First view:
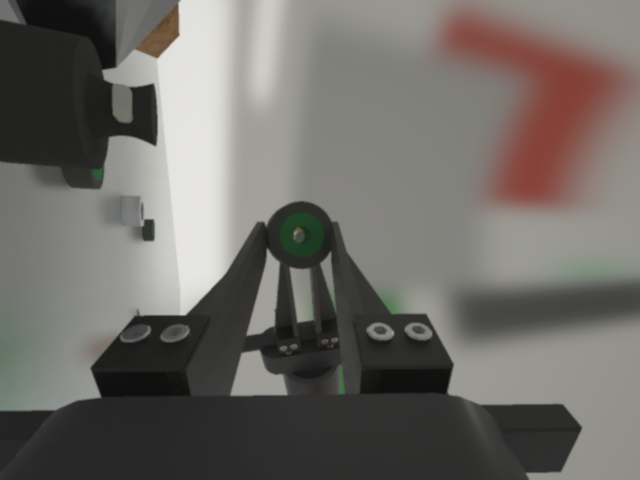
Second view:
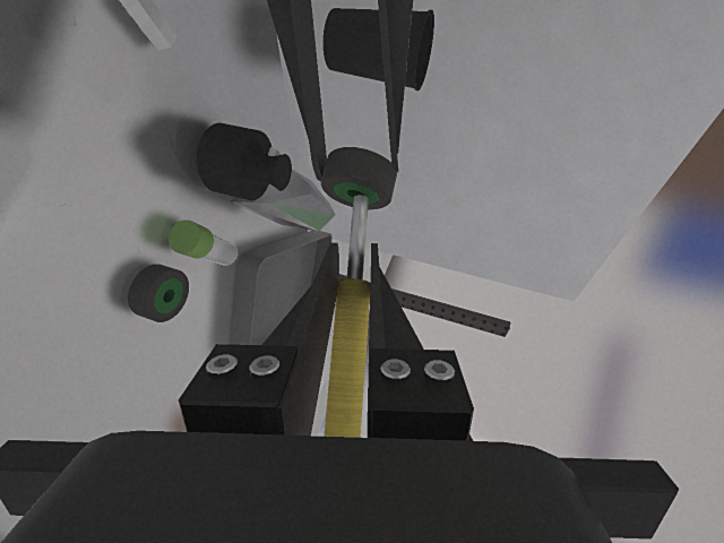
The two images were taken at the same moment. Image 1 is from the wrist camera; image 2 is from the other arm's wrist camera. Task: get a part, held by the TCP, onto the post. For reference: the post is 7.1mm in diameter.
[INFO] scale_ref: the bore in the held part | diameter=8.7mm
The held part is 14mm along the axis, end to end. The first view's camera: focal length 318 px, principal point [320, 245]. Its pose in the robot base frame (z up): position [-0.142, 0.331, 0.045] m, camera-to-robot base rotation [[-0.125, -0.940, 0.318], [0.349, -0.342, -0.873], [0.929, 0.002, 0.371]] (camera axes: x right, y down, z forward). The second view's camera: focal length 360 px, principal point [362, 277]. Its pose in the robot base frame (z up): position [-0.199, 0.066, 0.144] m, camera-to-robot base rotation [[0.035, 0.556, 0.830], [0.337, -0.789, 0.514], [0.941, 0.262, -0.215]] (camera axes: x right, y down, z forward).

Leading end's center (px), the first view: [296, 235]

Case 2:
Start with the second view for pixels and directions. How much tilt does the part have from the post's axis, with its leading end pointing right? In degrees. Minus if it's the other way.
-8
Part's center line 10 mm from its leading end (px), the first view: [300, 235]
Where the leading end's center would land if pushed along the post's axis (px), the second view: [355, 199]
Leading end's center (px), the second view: [355, 194]
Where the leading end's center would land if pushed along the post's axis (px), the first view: [296, 235]

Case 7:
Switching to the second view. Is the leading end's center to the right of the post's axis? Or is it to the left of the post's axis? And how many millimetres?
Left, 2.7 mm

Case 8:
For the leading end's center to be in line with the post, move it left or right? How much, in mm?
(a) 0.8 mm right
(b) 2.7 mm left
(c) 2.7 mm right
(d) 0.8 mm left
c
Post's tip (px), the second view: [361, 198]
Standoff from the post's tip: 2.5 mm

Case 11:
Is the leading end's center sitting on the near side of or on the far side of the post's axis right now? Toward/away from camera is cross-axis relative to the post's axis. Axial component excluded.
Far side

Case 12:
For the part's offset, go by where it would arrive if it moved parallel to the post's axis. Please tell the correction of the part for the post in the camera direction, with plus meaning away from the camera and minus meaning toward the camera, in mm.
-1.6 mm
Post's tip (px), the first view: [301, 237]
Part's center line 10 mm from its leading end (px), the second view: [360, 175]
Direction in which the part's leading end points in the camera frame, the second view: [-0.22, 0.95, -0.20]
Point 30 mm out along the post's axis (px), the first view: [307, 238]
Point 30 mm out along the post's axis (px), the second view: [365, 139]

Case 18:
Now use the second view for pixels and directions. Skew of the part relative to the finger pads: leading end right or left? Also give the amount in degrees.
Left, 16°
